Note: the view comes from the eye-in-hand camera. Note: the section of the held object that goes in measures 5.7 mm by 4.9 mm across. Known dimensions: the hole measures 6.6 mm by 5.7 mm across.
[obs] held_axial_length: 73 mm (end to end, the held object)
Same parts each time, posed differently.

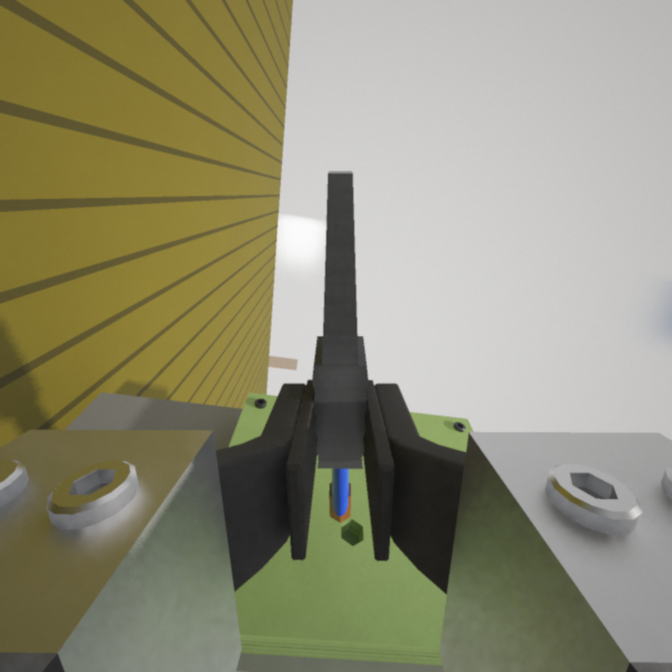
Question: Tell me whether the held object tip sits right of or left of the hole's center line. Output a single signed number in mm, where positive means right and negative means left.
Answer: -4.4
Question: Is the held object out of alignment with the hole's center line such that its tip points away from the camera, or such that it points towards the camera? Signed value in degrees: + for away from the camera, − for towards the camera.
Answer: 3

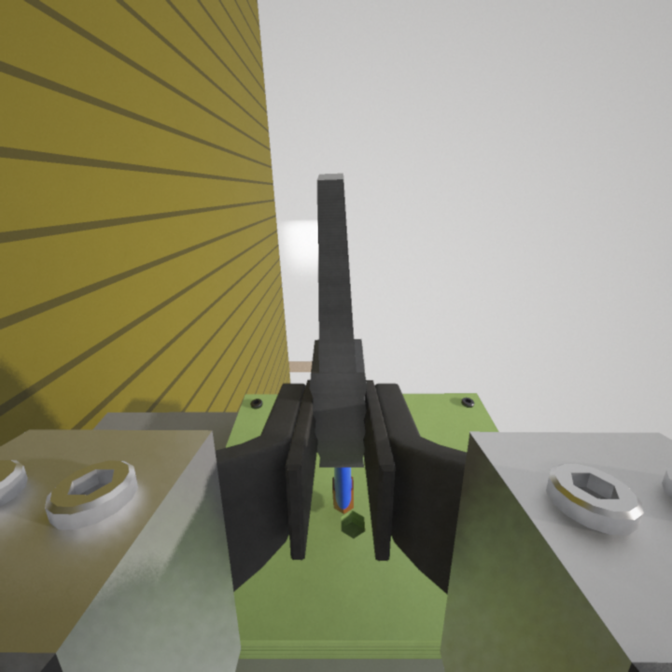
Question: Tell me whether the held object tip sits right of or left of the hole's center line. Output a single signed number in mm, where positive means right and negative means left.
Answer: -2.4
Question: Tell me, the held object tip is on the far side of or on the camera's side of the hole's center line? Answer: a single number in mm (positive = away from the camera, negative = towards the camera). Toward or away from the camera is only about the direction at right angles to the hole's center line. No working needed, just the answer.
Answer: 3.8
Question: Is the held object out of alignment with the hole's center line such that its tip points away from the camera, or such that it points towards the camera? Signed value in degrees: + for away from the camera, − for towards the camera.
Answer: 4
